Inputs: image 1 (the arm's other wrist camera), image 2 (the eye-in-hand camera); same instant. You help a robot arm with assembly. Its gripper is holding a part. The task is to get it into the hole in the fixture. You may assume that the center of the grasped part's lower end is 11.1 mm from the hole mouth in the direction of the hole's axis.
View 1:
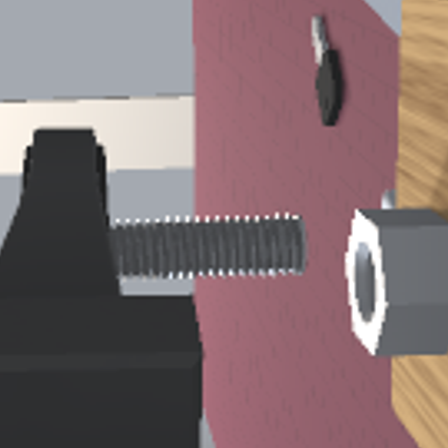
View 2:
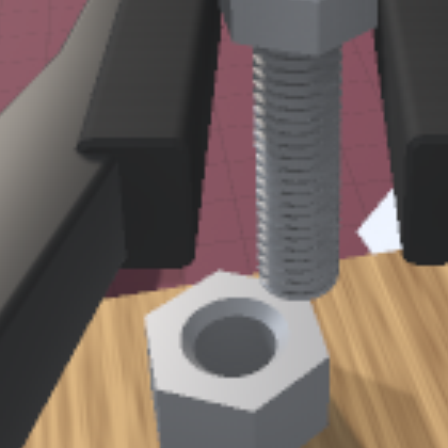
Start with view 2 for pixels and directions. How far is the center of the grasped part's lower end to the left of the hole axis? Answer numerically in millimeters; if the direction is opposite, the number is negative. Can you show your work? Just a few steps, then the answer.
Tip at [298, 274], hole at [234, 335]
Gap along the axis ≈ 11.1 mm
Pushed straight in, it lands at [299, 343]
Its miss has a component of 64.3 px right
Scale that way ≈ 7.99 px/mm
Offset = 64.3 / 7.99 = 8.0 mm
=> -8.0
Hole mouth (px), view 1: [364, 282]
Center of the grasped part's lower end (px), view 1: [301, 244]
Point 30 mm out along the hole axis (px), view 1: [181, 288]
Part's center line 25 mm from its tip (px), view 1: [144, 249]
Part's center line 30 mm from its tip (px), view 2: [297, 62]
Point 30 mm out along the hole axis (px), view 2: [226, 140]
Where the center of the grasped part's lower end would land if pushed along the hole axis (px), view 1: [370, 241]

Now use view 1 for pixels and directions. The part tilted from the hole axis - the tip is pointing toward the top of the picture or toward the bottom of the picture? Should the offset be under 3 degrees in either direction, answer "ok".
ok

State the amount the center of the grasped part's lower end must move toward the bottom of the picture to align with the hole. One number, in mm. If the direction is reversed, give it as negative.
6.4

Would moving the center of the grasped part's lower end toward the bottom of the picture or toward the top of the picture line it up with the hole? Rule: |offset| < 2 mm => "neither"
Down
